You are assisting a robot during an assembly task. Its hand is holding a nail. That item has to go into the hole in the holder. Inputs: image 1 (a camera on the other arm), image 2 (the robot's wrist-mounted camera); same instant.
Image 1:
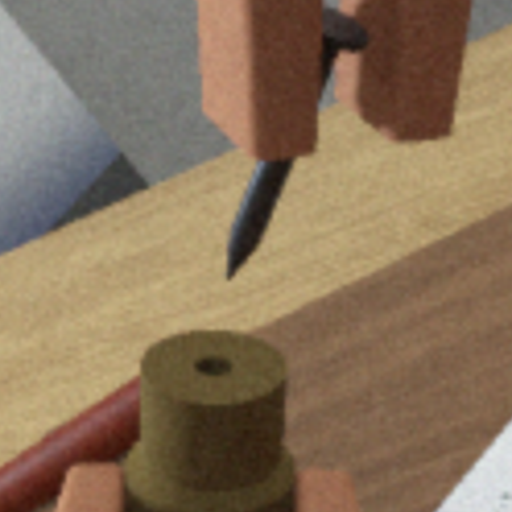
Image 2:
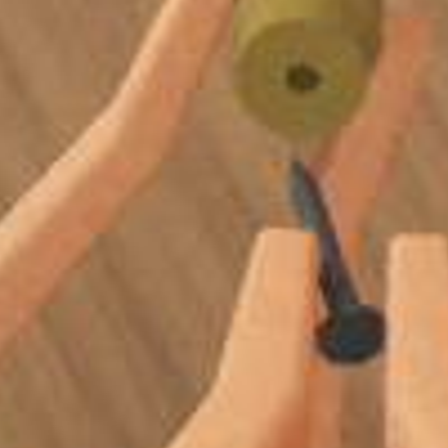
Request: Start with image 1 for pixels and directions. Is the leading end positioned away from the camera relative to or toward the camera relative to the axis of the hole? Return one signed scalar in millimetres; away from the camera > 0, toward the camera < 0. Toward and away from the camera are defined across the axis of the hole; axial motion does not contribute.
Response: -3.5

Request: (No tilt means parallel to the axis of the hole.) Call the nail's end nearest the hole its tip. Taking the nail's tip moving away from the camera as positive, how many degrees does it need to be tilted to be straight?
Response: -3°

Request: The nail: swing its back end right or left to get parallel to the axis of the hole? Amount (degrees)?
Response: Left, 18 deg

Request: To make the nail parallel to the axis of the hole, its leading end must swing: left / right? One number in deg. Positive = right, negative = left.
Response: 18
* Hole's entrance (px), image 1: [213, 365]
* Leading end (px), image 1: [228, 279]
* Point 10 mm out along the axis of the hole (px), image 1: [216, 278]
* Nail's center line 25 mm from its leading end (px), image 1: [320, 52]
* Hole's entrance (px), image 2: [301, 79]
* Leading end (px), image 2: [293, 158]
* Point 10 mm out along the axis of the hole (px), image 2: [297, 121]
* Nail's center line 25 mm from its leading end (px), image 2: [346, 317]
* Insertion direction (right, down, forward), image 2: [-0.02, -0.45, 0.89]
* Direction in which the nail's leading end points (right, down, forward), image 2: [-0.27, -0.59, 0.76]
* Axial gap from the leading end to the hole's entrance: 11.8 mm
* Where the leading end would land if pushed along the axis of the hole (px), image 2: [299, 108]
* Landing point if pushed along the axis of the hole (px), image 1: [224, 383]

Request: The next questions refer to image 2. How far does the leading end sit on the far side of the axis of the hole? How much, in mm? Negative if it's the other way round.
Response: 3.7

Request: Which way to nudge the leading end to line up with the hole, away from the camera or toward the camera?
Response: Toward
